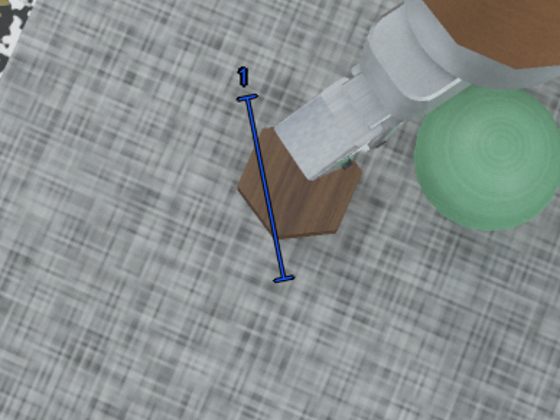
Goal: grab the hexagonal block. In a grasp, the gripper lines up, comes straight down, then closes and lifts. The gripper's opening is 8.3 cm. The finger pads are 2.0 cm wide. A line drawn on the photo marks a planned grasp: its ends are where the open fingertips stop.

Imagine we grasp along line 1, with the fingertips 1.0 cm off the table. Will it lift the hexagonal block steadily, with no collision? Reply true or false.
true
